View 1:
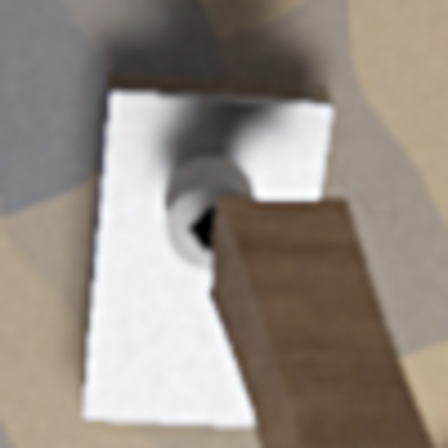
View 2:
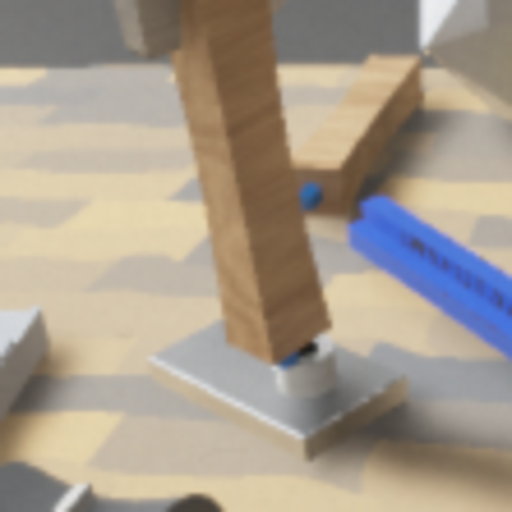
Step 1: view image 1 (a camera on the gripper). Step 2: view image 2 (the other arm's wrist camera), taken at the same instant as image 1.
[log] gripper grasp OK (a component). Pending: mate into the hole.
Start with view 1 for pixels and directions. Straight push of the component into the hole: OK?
No. Swing the component's back end 3 deg left, pivoting on its tip. Shift the component 6.0 mm left. Then guide it straight in.
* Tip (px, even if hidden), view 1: (266, 219)
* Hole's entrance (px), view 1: (214, 229)
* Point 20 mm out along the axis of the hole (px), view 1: (230, 328)
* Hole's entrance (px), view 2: (303, 348)
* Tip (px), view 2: (286, 363)
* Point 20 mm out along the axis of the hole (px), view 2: (289, 251)
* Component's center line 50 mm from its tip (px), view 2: (233, 112)
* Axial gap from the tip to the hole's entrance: 0.3 mm
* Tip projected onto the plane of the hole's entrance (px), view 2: (286, 365)
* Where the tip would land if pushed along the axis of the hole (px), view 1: (266, 218)
